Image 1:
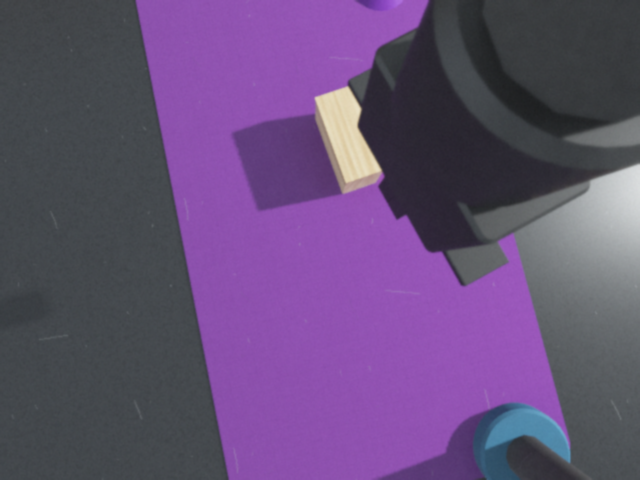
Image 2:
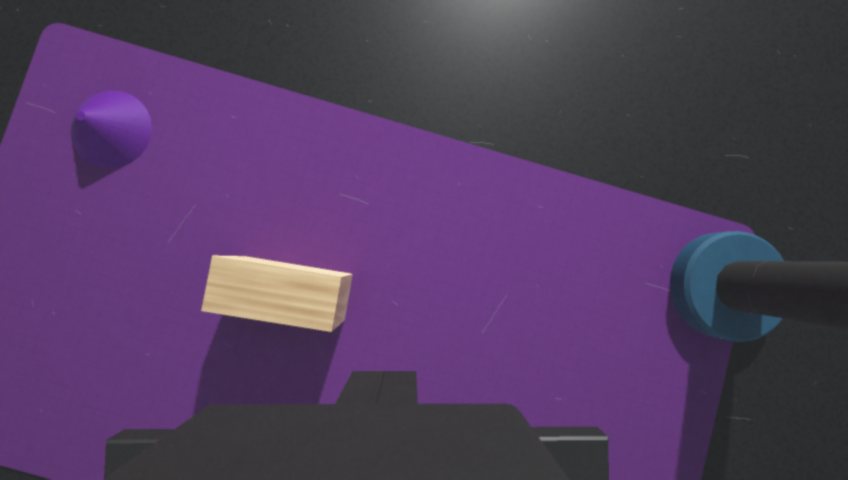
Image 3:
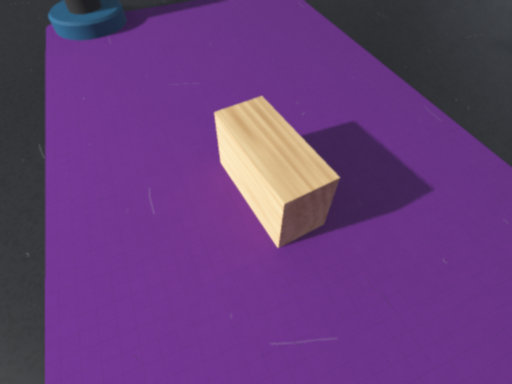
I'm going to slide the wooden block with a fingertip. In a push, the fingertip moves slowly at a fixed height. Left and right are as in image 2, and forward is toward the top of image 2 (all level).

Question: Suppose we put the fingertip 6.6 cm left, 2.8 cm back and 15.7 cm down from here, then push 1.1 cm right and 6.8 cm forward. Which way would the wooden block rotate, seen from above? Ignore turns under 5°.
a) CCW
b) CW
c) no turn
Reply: a
